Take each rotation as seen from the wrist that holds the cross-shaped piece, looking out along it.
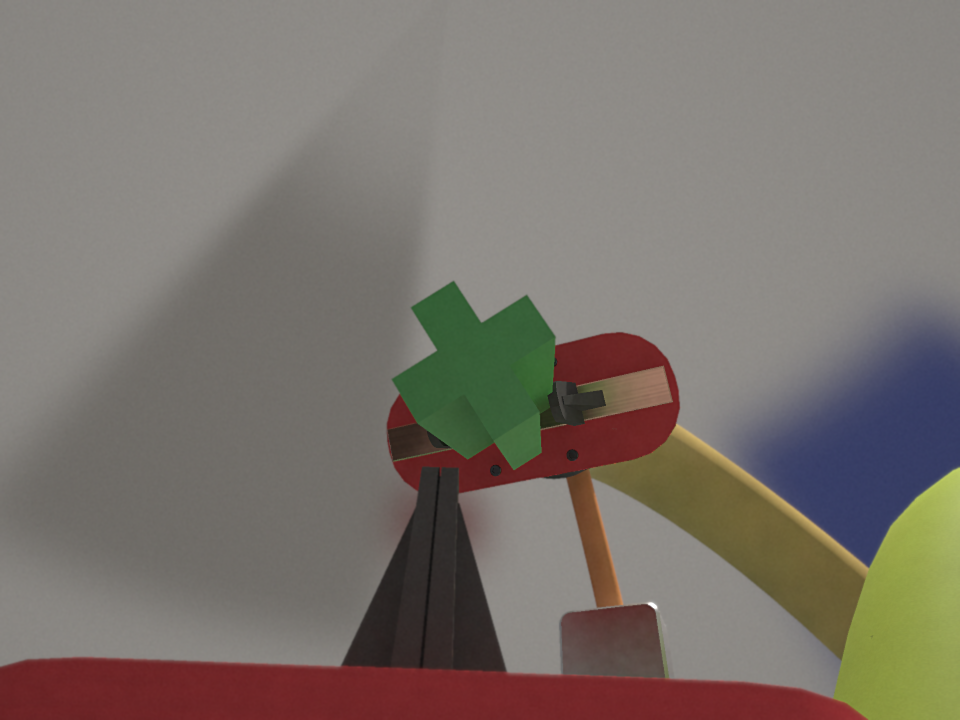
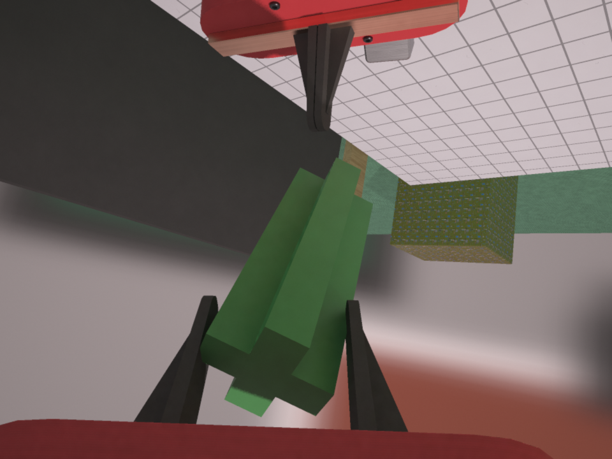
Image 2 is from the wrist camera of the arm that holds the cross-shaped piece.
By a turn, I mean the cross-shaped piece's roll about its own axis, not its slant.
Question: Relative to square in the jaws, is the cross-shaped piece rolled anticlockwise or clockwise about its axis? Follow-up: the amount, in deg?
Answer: clockwise, 22°
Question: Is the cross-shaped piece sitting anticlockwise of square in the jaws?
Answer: no
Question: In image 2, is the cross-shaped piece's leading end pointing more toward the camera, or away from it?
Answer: away
